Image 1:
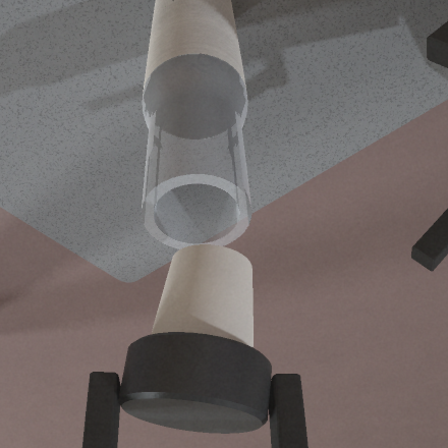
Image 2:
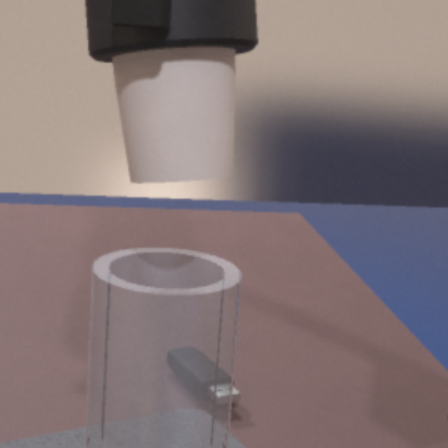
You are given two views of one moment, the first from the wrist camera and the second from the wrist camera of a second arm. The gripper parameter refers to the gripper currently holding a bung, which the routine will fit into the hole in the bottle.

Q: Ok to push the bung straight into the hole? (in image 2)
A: Not yet. Swing the bung's tail end 7.2° right and 9.6° closer to the camera, pivoting on its tip. Shift the bung 1.8 mm left and 4.1 mm farther from the camera. Then slide it straight in.
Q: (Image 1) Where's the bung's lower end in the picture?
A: (211, 265)
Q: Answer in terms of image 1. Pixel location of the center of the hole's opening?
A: (196, 215)
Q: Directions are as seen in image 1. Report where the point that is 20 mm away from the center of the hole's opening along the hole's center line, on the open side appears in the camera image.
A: (197, 273)
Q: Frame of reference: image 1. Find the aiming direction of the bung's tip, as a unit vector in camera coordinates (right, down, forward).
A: [0.14, -0.86, 0.50]
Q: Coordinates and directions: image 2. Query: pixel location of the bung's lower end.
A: (181, 179)
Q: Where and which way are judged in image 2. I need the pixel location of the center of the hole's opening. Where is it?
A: (167, 269)
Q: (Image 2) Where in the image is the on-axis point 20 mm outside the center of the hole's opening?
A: (172, 172)
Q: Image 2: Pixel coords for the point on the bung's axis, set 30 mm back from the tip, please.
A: (171, 22)
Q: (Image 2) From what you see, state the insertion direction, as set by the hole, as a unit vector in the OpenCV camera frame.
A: [-0.06, 0.98, 0.21]
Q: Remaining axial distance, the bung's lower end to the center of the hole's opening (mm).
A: 19.7 mm
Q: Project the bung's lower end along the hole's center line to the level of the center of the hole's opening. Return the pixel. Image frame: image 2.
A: (175, 276)
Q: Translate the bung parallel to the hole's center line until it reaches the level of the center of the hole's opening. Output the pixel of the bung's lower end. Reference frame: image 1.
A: (209, 208)
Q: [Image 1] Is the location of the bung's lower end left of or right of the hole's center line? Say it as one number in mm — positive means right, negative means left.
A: +3.6
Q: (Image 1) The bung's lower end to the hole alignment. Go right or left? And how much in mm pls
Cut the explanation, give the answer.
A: left, 3.6 mm
